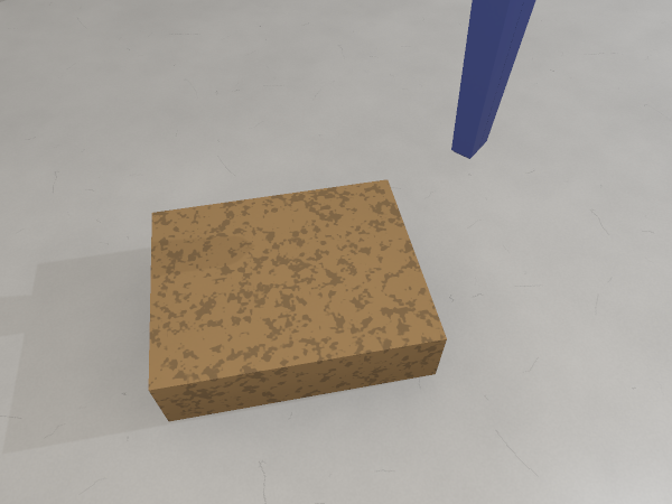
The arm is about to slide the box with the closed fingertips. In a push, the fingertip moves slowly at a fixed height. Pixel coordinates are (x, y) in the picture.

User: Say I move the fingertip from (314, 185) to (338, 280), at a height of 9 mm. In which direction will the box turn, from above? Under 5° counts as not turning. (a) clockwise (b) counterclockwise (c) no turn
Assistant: a
